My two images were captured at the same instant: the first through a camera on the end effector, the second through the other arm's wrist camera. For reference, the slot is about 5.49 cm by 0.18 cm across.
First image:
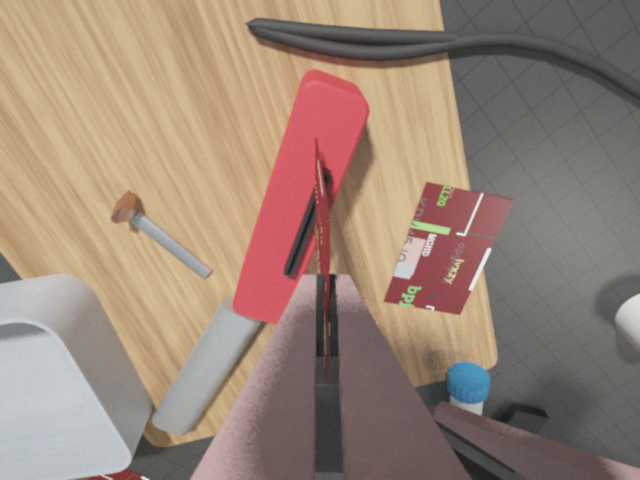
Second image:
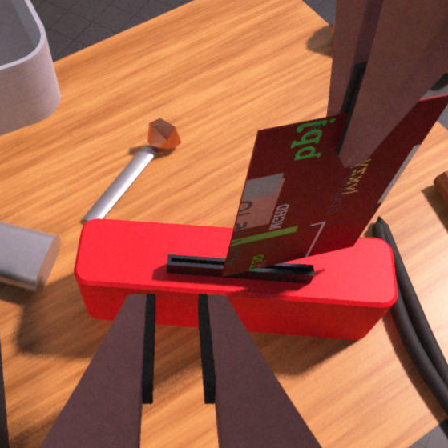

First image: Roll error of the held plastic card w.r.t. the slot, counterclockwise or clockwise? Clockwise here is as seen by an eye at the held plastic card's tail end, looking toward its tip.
counterclockwise

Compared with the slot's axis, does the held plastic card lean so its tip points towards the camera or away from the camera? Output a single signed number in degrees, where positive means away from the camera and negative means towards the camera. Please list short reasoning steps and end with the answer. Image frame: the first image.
Tip at (316, 197)
50 mm back along its center line: (321, 249)
If it were straight, that would be at (318, 252)
The difference has a component of 3.4 px towards the camera
At about 2.5 px/mm, that's 3.4 / 2.5 = 1.4 mm
Its tail end leans asin(1.4 / 50) = 2° that way, so its tip points away from the camera
Final answer: 2

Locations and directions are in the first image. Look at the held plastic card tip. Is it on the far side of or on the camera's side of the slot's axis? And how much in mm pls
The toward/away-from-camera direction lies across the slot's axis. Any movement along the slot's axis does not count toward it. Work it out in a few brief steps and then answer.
The first image: tip at (316, 197), slot at (306, 228)
The second image: tip at (288, 260), slot at (240, 264)
Let g be the gap along the axis, d the offset away from the first image's camera, and s the offset to the right in the first image
s ≈ 4.9 mm
In the first image it looks -14.1 mm out along the axis: 0.45 g + 0.89 d - 0.02 s = -14.1
In the second image it looks 5.6 mm out along the axis: 0.46 g - 0.43 d - 0.78 s = 5.6
Solving: g = 3.9 mm, d = -17.7 mm
Final answer: camera's side, 17.7 mm

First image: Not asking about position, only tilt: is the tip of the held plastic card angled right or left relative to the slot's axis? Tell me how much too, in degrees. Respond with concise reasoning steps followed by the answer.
Tip at (316, 197)
50 mm back along its center line: (321, 249)
If it were straight, that would be at (318, 252)
The difference has a component of 3.3 px right
At about 2.88 px/mm, that's 3.3 / 2.88 = 1.1 mm
Its tail end leans asin(1.1 / 50) = 1° that way, so its tip points left
Final answer: left, 1°

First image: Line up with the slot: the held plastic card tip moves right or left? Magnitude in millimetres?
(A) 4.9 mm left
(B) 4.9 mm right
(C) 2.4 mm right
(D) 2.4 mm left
A

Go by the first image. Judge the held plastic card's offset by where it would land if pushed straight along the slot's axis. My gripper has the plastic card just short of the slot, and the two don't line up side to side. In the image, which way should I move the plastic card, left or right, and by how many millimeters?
Left, 4.9 mm

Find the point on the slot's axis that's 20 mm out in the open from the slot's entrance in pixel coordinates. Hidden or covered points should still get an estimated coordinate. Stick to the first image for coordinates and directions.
(305, 248)

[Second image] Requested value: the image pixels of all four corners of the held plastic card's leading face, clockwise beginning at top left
(225, 274), (348, 245), (349, 247), (225, 276)

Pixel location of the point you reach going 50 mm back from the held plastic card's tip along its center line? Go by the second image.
(321, 189)

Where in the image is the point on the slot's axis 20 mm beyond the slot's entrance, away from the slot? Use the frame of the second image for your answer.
(245, 240)

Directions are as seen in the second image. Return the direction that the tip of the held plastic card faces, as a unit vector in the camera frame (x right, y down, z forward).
[-0.02, 0.46, 0.89]

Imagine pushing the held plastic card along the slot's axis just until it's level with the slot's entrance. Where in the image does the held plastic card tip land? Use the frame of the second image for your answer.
(286, 265)

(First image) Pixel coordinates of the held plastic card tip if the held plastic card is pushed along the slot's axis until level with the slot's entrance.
(316, 193)

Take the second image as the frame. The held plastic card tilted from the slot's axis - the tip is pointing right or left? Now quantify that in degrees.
left, 2°
